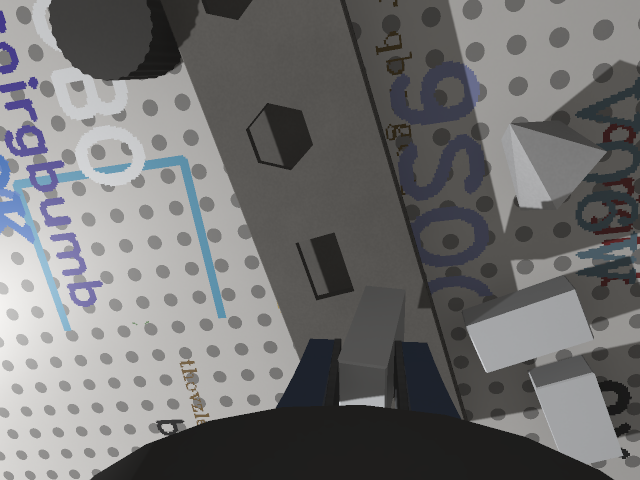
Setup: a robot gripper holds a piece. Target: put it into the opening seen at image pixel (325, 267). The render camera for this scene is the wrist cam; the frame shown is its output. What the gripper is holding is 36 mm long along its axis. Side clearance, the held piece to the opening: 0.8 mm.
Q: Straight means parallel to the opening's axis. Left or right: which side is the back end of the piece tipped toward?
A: Left

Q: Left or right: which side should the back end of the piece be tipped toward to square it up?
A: Right

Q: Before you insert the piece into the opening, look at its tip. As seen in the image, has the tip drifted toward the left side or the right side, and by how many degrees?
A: The right side, 6.5 degrees

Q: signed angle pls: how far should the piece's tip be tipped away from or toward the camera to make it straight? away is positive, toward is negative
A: +7.1°

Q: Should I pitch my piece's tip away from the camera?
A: Yes.

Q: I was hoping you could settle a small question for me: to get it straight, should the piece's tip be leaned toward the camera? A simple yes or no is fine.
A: No

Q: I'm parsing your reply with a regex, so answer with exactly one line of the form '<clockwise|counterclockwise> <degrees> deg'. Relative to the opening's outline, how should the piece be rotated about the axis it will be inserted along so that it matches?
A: counterclockwise 17.4 deg

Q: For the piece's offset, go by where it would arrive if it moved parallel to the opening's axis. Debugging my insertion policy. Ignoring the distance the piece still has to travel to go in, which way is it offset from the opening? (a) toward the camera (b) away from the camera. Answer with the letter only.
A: b

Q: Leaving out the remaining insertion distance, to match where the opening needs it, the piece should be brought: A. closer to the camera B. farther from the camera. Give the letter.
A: A

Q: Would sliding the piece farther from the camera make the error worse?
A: Yes

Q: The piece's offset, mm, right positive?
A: 21 mm

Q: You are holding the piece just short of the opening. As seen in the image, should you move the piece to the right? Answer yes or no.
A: No

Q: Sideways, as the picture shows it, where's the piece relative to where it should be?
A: Too far right
